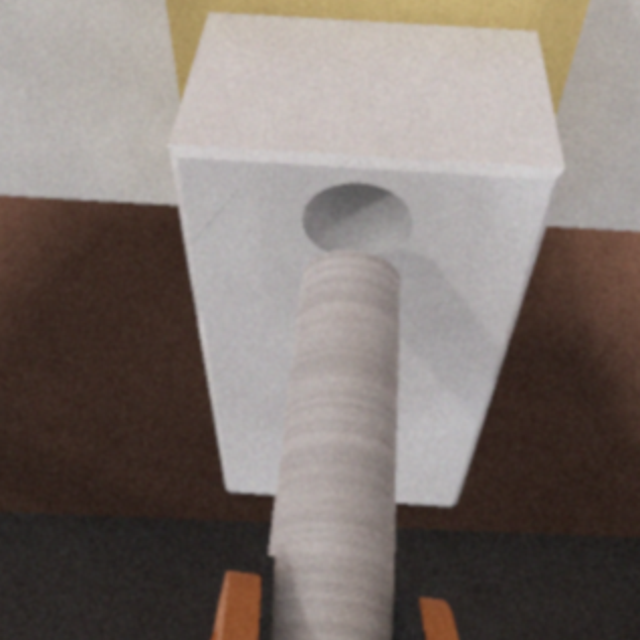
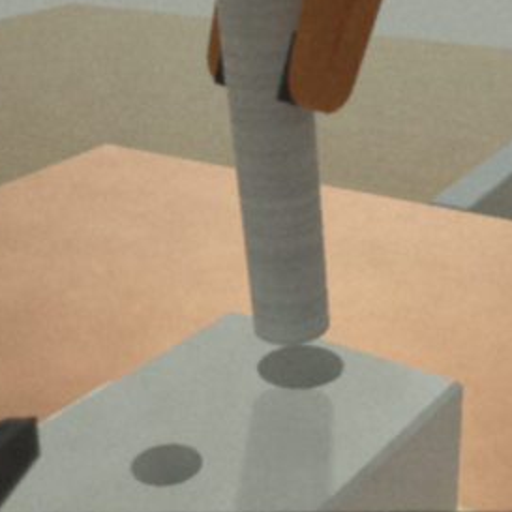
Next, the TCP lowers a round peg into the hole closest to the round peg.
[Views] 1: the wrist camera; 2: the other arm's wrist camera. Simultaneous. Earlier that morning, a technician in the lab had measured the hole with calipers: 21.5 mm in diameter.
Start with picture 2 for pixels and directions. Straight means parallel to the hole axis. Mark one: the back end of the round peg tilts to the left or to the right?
left
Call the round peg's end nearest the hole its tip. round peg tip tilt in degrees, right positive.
3
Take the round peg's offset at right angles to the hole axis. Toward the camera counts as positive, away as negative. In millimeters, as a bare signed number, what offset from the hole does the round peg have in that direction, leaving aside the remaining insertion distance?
1.7
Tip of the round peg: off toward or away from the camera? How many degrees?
Away, 3°
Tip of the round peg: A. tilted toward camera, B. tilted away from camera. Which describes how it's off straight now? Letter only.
B
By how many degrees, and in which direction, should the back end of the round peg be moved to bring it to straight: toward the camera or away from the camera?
3°, away from the camera
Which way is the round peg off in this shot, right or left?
It's off to the left.
